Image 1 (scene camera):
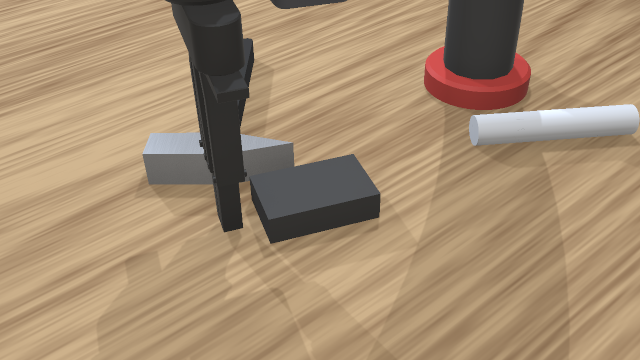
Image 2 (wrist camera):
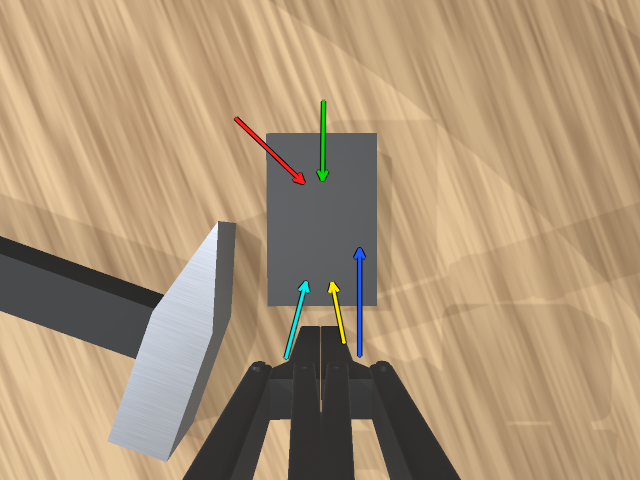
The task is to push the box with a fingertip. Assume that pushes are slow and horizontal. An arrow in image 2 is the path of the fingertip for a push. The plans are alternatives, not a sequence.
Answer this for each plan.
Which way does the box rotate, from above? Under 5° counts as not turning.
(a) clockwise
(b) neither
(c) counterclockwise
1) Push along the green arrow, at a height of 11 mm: b
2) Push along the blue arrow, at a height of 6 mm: c
